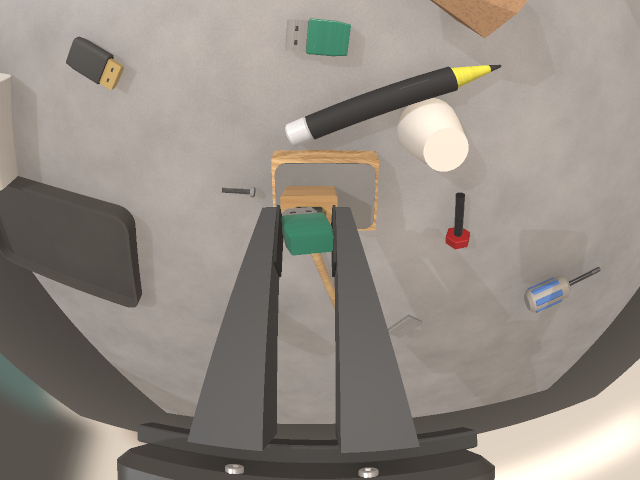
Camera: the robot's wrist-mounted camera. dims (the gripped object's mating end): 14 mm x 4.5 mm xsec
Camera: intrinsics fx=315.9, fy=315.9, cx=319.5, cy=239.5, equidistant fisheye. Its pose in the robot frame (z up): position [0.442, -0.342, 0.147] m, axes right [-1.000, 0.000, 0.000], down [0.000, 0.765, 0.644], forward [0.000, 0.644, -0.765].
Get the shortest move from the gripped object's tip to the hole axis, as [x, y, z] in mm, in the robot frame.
[-3.7, 1.3, 0.5]

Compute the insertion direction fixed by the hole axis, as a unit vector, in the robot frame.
[0.00, 0.33, -0.94]

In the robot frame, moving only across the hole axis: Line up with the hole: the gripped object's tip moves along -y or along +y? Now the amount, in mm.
1 mm +y

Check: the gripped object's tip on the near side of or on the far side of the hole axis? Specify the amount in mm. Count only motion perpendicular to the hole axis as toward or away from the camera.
1 mm to the near side

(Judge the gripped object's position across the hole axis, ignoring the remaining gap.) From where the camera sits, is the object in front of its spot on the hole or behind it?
in front

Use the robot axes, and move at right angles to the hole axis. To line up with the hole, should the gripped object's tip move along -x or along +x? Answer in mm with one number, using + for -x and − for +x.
4

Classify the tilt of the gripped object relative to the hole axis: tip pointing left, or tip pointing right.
left

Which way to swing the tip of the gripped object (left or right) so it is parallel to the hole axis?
right

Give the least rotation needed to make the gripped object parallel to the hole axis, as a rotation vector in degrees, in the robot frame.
[8, 12, 4]

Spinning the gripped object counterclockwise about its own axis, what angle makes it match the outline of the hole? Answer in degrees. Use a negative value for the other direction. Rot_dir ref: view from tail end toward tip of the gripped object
0

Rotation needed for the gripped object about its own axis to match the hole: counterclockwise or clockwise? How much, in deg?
0°
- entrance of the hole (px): (308, 212)
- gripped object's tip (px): (299, 212)
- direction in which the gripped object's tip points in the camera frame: [-0.22, -0.47, 0.86]
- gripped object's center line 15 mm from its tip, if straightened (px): (296, 224)
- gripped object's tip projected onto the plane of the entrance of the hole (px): (300, 209)
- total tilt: 15°
